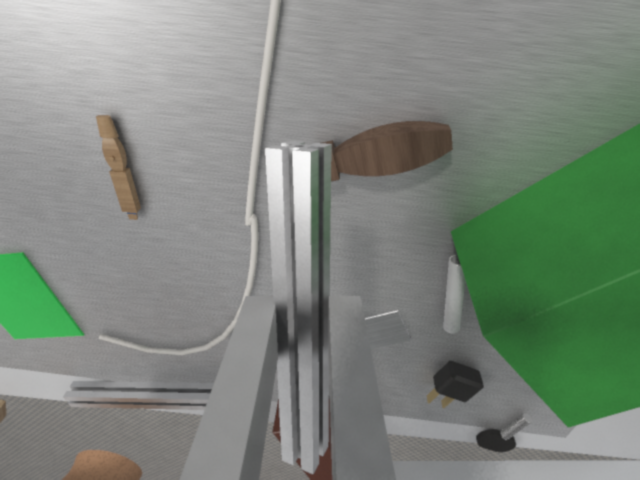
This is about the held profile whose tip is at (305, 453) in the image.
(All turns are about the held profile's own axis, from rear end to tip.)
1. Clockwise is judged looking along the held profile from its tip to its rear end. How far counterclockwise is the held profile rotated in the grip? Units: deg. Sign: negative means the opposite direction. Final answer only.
26

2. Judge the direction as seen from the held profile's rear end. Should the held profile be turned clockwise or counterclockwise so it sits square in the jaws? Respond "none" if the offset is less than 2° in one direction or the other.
counterclockwise
